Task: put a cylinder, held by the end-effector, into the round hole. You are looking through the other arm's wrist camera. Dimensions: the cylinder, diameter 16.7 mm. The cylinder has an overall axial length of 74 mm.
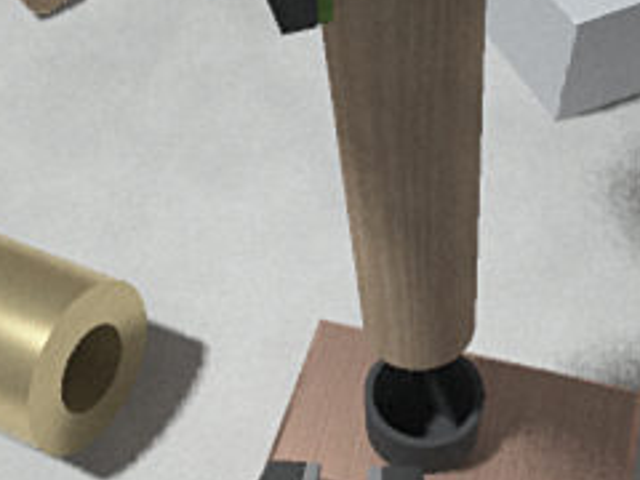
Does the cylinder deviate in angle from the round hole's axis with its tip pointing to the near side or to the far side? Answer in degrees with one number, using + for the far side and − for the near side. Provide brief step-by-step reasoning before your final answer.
Tip at (419, 328)
50 mm back along its center line: (402, 25)
If it were straight, that would be at (433, 54)
The difference has a component of 32.7 px to the far side
At about 6.6 px/mm, that's 32.7 / 6.6 = 5.0 mm
Its top leans asin(5.0 / 50) = 6° that way, so its tip points to the near side
So: -6
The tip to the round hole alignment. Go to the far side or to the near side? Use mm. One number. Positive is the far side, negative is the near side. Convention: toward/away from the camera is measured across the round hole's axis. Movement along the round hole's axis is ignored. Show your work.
Tip at (419, 328), round hole at (423, 392)
Gap along the axis ≈ 14.5 mm
Pushed straight in, it lands at (416, 375)
Its miss has a component of 15.9 px to the far side
Scale that way ≈ 5.29 px/mm
Offset = 15.9 / 5.29 = 3.0 mm
So: -3.0
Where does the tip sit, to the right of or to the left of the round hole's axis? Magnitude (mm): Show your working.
Tip at (419, 328), round hole at (423, 392)
Gap along the axis ≈ 14.5 mm
Pushed straight in, it lands at (416, 375)
Its miss has a component of 8.0 px left
Scale that way ≈ 6.11 px/mm
Offset = 8.0 / 6.11 = 1.3 mm
So: 1.3 mm left
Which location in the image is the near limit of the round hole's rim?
(421, 439)
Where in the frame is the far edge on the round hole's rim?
(426, 348)
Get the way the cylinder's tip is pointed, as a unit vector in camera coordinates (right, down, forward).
[0.14, 0.59, 0.79]
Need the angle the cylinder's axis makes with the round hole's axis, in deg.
7
